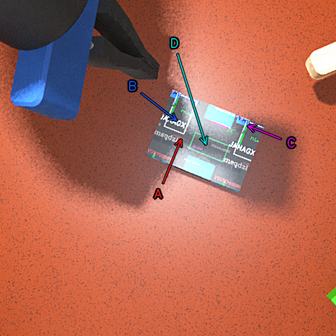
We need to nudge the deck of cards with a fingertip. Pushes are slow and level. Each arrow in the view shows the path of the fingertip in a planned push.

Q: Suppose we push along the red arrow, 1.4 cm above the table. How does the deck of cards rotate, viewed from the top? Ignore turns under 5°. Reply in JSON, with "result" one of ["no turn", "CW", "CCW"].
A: {"result": "CW"}
